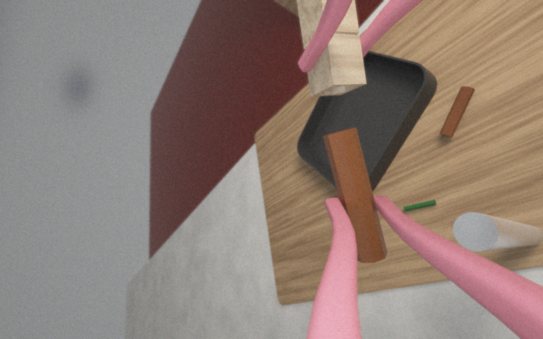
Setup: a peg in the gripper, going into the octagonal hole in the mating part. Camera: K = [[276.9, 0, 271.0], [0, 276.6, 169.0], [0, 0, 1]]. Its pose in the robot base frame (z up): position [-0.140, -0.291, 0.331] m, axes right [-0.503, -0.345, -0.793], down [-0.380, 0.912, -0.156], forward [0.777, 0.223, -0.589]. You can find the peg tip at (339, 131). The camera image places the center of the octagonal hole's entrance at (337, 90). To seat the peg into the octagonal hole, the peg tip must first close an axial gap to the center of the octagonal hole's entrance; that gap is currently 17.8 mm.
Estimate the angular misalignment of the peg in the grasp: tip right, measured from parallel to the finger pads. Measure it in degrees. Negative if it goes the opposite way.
-12.2
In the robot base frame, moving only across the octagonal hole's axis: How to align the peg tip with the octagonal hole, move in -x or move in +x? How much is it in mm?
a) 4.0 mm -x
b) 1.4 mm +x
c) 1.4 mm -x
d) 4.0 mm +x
d
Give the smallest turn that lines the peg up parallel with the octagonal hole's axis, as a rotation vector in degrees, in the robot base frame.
[7, 3, -2]
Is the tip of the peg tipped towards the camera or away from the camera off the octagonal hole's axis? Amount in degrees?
towards, 5.2°
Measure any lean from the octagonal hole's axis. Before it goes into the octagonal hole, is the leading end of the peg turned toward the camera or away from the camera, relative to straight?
toward
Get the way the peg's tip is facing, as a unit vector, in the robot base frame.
[0.43, -0.80, 0.42]
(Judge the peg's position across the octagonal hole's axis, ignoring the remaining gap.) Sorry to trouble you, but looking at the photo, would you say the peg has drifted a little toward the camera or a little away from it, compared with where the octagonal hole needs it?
toward
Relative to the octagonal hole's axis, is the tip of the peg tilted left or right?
left
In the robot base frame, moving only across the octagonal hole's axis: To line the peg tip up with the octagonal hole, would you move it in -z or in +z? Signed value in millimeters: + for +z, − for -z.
-6.9
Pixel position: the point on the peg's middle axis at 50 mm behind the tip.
(369, 249)
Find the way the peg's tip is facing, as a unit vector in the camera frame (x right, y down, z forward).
[-0.27, -0.96, -0.09]
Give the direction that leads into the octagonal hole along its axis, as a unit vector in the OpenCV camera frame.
[-0.15, -0.99, -0.03]
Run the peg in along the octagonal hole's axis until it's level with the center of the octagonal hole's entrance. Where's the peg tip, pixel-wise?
(332, 87)
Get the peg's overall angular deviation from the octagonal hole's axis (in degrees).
7.9°
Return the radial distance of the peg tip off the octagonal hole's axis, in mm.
8.0 mm
